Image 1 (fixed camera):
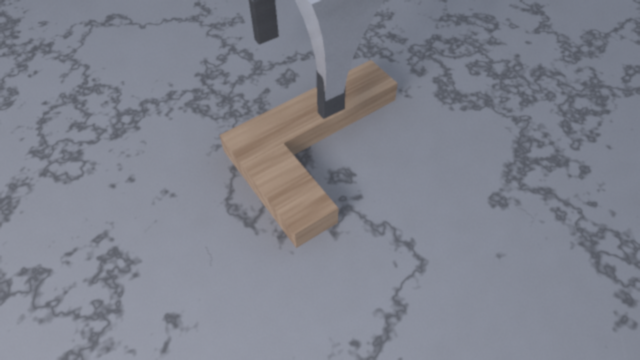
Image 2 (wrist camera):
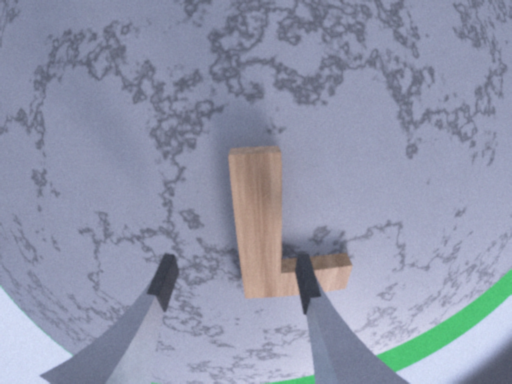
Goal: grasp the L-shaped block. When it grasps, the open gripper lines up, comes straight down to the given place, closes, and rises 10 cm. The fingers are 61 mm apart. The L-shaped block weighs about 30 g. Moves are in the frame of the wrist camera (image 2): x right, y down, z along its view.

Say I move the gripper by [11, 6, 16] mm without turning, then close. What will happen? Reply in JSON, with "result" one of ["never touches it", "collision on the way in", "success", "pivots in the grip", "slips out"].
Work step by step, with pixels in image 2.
Open fingertips: [205, 266] and [309, 264]
Their height above the table: 19 mm
Way in: clear.
Between the pads: nothing. They close 5 mm short of it.
Answer: {"result": "never touches it"}
